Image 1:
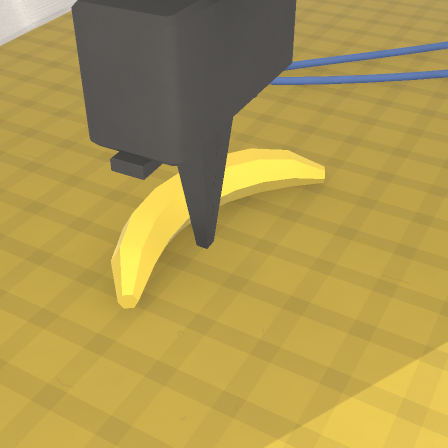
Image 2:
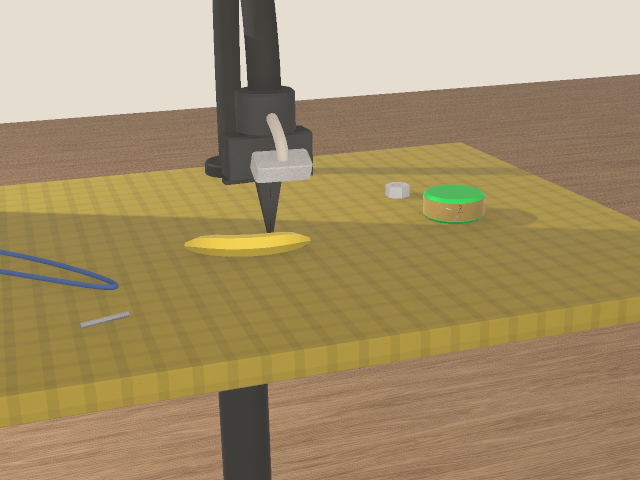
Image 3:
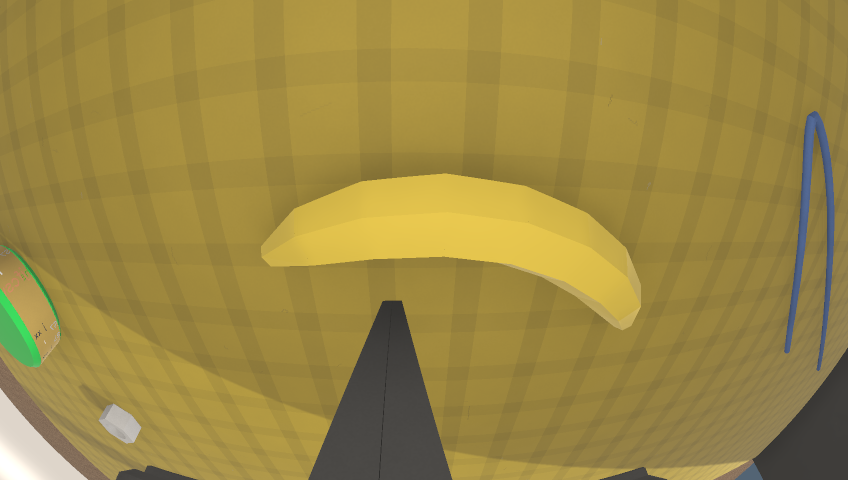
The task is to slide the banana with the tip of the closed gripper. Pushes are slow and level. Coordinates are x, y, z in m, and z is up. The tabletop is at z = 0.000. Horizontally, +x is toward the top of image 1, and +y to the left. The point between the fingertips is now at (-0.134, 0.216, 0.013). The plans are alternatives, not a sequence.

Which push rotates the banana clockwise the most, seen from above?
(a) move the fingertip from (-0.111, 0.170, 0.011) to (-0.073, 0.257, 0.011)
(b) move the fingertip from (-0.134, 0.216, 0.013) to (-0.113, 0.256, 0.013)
(b)

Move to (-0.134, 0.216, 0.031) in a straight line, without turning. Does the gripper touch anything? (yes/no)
no
